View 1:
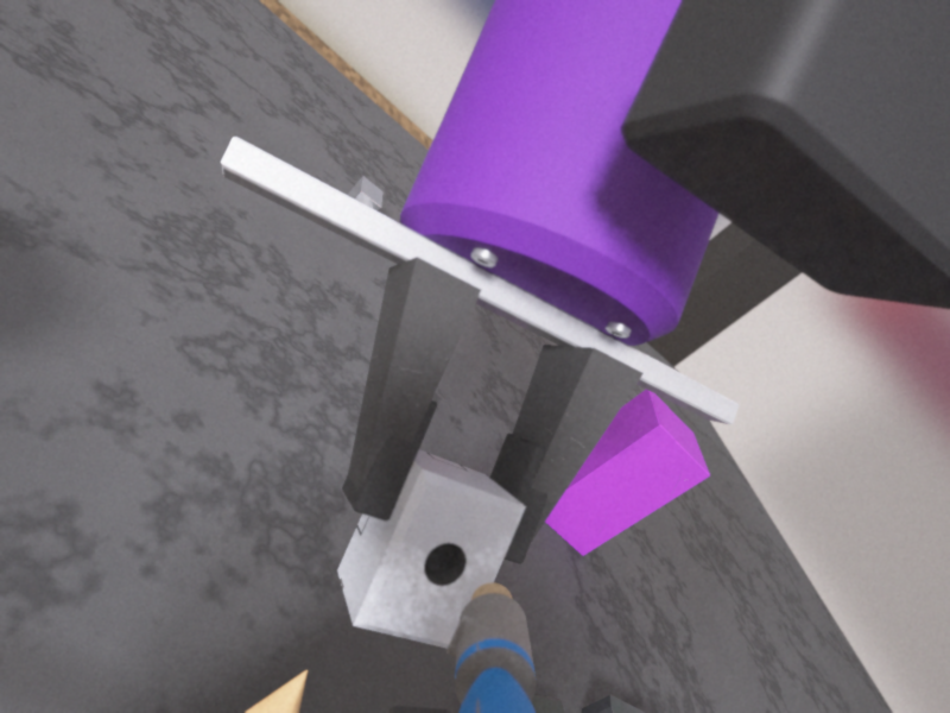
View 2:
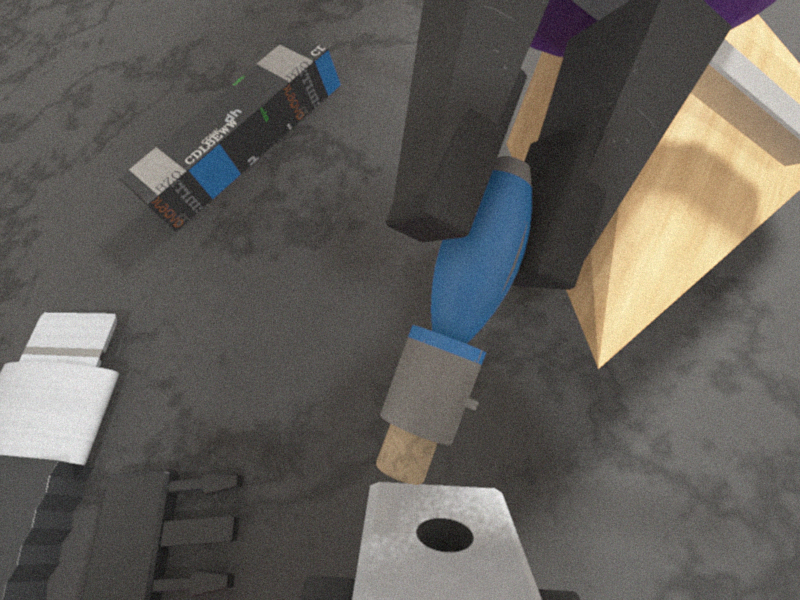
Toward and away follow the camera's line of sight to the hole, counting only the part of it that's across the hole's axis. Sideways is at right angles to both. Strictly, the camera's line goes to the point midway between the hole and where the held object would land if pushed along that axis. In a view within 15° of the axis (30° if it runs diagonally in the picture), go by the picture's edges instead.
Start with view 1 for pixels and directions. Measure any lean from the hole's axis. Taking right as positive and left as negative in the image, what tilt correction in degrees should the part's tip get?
-18.5°
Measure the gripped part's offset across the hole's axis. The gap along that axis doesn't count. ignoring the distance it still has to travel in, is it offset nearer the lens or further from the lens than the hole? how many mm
further from the lens, 6.7 mm
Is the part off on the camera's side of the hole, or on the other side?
the other side
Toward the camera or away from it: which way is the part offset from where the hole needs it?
Away
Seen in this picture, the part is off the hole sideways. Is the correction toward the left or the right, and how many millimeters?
Toward the left, 2.9 mm
